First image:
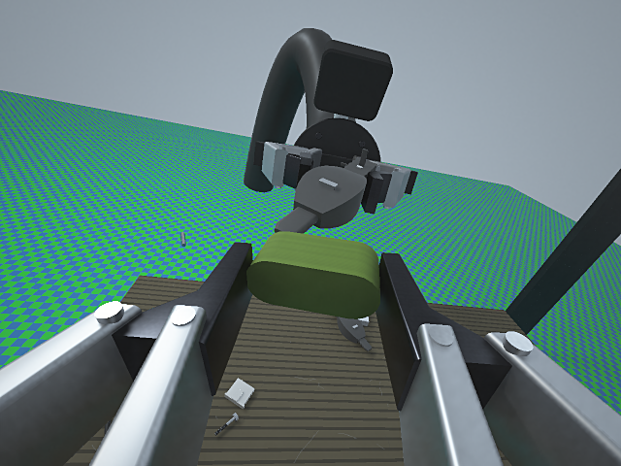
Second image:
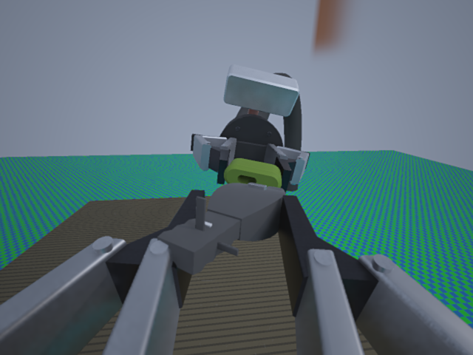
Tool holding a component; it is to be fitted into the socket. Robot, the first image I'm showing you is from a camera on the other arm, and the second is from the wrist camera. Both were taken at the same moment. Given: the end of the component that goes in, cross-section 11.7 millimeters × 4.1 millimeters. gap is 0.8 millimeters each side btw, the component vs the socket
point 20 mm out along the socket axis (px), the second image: (242, 191)
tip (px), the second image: (277, 189)
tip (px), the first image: (282, 234)
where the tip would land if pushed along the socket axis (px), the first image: (276, 244)

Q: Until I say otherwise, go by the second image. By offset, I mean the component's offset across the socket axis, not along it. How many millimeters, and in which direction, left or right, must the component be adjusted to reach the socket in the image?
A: 20.3 mm, left

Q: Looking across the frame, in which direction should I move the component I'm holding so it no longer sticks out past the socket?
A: To the left.
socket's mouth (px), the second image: (247, 180)

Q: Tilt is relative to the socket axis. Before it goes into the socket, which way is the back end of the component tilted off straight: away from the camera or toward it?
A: The back end is tilted 7.8° toward the camera.
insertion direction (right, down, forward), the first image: [-0.19, 0.47, -0.86]
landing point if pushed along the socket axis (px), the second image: (276, 185)

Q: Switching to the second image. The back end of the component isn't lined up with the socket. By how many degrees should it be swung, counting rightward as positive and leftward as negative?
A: +19.9°
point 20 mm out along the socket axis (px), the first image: (337, 228)
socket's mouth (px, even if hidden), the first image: (330, 255)
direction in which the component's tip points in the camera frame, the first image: [-0.52, 0.48, -0.70]
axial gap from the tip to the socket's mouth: 7.7 mm

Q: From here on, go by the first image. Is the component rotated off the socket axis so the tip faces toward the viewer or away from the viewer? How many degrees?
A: 12.4 degrees away

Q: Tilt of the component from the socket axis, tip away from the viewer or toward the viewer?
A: away
